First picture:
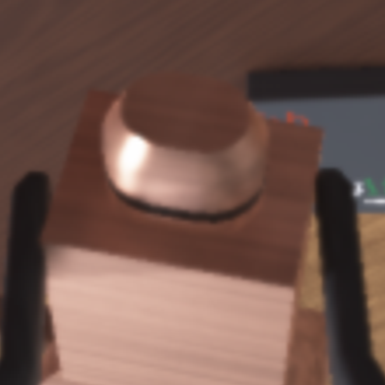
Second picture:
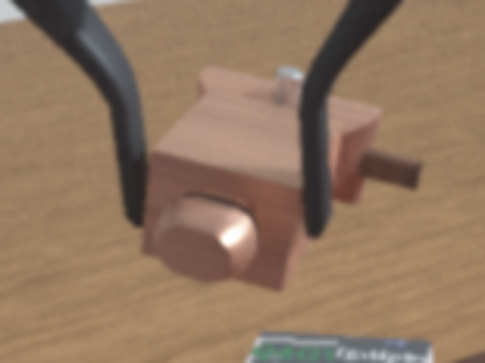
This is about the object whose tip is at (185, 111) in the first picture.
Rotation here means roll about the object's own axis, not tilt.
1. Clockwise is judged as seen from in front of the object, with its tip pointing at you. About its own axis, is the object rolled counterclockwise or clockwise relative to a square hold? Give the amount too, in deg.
Clockwise, 12.7 degrees
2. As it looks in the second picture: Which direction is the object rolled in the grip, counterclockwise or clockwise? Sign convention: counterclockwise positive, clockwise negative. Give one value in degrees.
-12.7
